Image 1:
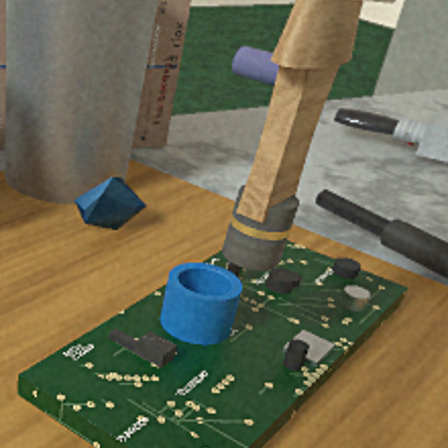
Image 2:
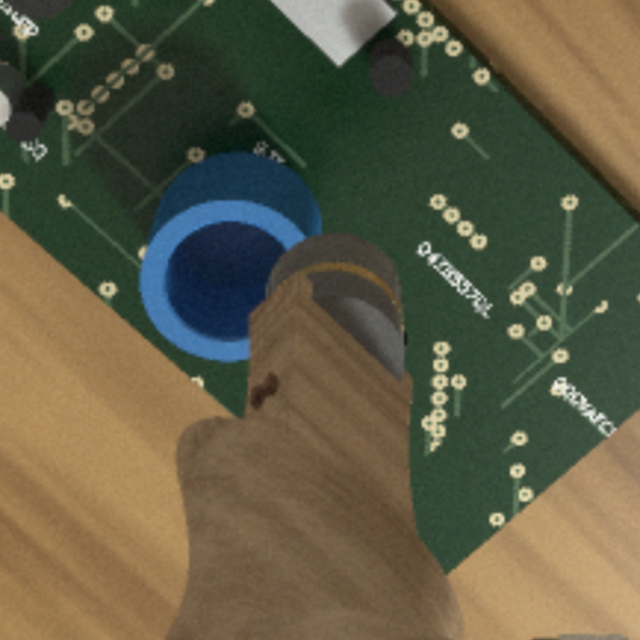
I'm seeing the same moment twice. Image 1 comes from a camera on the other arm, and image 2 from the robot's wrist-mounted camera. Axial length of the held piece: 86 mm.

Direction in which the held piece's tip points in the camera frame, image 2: [-0.12, -0.21, 0.97]
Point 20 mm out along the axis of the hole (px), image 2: (213, 379)
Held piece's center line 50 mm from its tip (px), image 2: (321, 602)
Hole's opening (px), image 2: (229, 281)
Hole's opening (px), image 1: (205, 280)

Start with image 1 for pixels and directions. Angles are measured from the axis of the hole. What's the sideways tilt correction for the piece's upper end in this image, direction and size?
Left, 2°

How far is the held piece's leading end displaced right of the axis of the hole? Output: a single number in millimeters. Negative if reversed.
9

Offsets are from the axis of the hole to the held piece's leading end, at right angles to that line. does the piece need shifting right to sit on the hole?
no
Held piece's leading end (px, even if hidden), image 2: (333, 293)
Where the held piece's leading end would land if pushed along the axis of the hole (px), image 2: (335, 236)

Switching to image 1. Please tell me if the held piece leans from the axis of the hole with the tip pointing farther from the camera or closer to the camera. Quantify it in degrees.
Closer, 1°

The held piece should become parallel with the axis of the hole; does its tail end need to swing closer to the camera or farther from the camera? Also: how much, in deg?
Closer, 1°
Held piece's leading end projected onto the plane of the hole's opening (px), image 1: (237, 305)

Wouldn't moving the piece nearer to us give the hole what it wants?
No
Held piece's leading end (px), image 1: (249, 257)
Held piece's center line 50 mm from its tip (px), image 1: (323, 22)

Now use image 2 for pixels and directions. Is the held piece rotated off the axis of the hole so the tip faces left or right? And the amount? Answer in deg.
0°

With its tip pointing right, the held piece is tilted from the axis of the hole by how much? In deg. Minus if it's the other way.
0

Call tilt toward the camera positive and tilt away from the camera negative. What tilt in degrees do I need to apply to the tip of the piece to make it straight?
+3°

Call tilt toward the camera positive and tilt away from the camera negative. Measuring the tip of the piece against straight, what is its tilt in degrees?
-3°
